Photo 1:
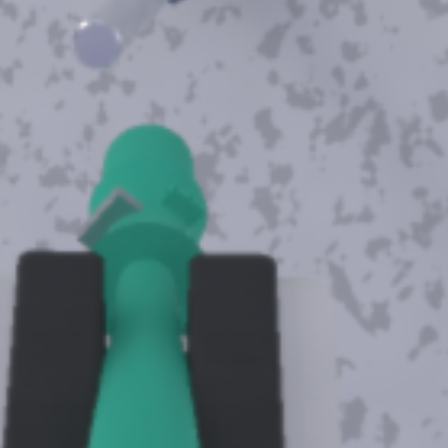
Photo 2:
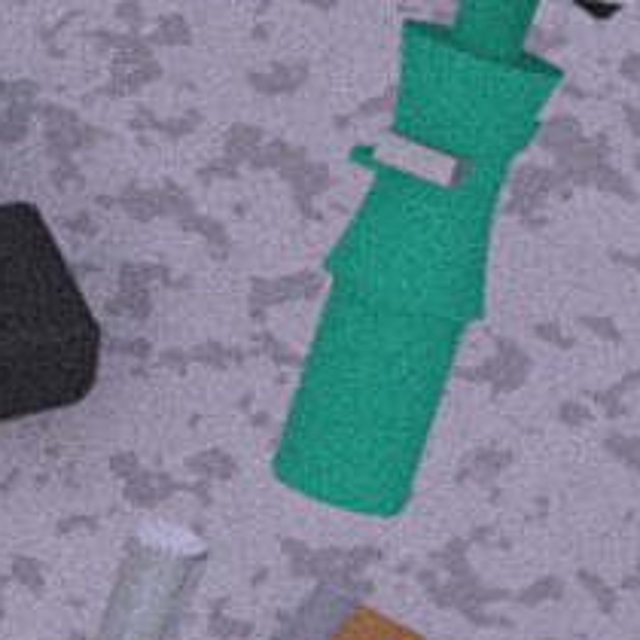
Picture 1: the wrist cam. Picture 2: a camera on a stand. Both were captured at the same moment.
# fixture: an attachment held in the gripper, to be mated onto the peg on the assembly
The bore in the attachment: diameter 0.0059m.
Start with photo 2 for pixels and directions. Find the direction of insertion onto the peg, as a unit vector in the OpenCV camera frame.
[-0.27, 0.90, 0.33]
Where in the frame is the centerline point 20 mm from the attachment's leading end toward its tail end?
(426, 218)
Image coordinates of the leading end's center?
(335, 492)
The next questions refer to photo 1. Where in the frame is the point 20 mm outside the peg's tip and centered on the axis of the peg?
(53, 90)
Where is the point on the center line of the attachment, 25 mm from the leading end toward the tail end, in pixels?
(147, 253)
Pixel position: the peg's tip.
(96, 45)
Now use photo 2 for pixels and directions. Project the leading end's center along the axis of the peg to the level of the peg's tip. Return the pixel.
(320, 534)
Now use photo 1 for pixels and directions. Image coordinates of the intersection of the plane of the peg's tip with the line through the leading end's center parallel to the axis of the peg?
(153, 157)
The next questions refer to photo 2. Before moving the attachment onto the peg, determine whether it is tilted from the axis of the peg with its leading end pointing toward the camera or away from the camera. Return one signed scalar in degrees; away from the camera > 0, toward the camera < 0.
-9
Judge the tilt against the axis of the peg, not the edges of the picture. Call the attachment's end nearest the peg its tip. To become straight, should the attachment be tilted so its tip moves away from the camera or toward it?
It should be tilted so its tip moves away from the camera.
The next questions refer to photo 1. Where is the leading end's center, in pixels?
(148, 166)
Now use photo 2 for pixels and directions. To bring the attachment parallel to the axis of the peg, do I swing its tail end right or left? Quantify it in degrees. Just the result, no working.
2° right
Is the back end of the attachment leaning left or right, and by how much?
Left, 2°
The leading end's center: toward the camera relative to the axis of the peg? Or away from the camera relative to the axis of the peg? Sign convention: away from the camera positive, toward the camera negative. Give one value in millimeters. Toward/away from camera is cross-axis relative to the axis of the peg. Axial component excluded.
9.8
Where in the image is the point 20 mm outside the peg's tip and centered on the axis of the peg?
(267, 273)
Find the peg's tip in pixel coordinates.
(172, 537)
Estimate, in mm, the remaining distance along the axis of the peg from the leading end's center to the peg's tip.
3.3 mm
